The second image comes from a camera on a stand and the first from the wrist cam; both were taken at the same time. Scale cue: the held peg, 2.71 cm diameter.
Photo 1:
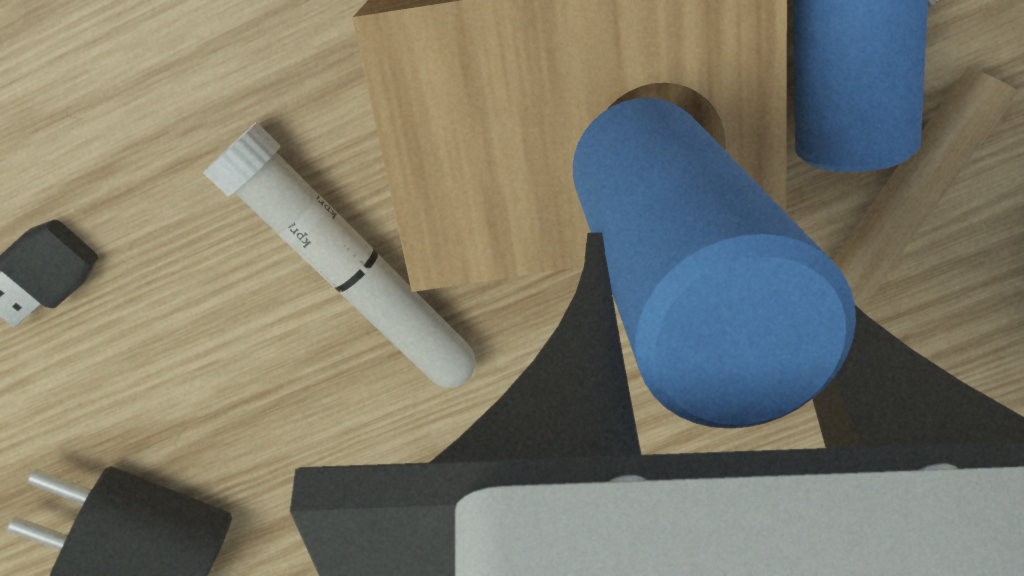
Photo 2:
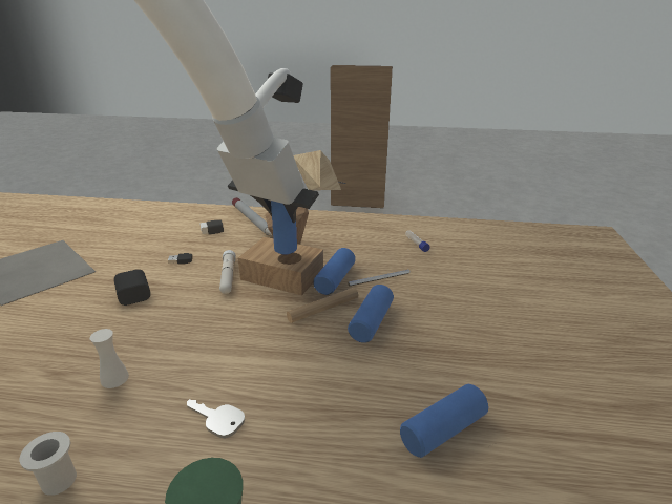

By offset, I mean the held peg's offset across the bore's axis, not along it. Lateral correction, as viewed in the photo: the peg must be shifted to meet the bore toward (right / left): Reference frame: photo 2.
Right

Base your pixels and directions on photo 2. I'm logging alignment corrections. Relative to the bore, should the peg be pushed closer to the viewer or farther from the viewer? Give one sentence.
It should be pushed closer to the viewer.

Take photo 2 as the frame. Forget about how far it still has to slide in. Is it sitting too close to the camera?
No
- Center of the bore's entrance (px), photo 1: [657, 151]
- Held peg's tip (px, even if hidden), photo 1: [638, 163]
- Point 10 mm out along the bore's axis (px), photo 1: [667, 166]
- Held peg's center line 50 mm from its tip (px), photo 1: [701, 265]
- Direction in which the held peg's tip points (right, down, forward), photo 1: [-0.05, -0.43, 0.90]
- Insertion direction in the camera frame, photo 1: [-0.05, -0.43, 0.90]
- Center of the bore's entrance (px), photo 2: [289, 258]
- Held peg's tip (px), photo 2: [285, 249]
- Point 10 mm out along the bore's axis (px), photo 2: [289, 250]
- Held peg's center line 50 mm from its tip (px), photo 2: [283, 211]
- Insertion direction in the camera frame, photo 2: [0.00, 0.87, 0.48]
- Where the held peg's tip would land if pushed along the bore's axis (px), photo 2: [286, 256]
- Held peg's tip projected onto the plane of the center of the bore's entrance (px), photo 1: [630, 150]

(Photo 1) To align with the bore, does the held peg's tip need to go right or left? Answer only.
Right

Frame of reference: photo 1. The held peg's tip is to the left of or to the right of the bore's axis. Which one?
Left
